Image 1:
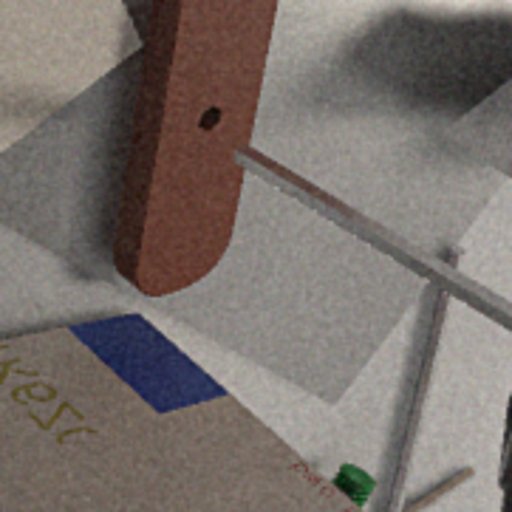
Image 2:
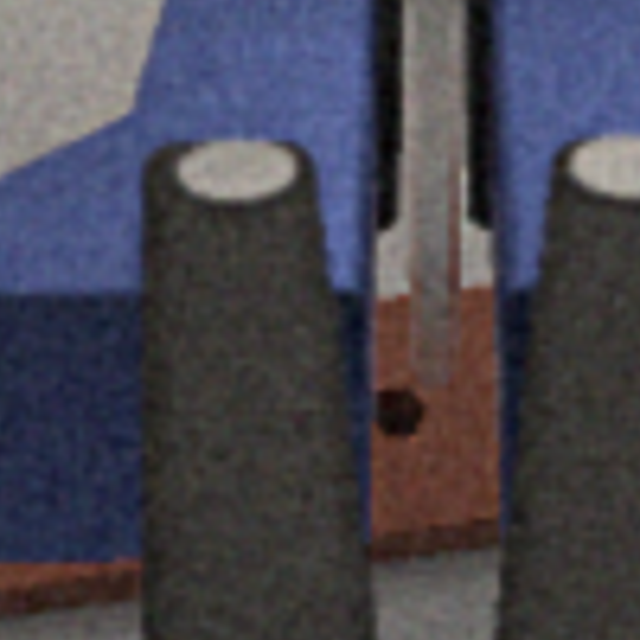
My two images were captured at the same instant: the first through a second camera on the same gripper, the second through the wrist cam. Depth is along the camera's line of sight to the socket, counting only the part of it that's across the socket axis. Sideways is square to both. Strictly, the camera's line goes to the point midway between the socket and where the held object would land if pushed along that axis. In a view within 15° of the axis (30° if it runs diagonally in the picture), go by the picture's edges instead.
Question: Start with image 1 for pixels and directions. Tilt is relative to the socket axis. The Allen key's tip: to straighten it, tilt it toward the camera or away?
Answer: Toward, by 5°.
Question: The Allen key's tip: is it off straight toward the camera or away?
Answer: Away, by 5°.
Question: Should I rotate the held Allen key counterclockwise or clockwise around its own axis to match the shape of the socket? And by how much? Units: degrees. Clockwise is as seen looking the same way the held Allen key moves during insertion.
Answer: Unclear from this view: probably between 1° clockwise and 33° counterclockwise. A closer look or another angle would help.
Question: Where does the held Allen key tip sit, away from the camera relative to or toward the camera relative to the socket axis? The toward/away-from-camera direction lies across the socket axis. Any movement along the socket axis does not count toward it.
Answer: away
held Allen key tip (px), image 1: (241, 154)
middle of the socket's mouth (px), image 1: (210, 119)
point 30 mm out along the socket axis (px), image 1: (361, 231)
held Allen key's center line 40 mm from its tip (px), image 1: (457, 284)
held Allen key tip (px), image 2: (434, 366)
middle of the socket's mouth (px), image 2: (397, 413)
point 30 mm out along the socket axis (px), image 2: (444, 231)
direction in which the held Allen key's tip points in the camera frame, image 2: [-0.02, 0.53, 0.85]
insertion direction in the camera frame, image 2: [-0.12, 0.56, 0.82]
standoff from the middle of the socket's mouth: 6.7 mm
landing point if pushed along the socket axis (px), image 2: (424, 403)
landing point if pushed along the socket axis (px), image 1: (210, 130)
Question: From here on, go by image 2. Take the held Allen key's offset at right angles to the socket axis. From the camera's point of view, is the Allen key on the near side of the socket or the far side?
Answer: The far side.
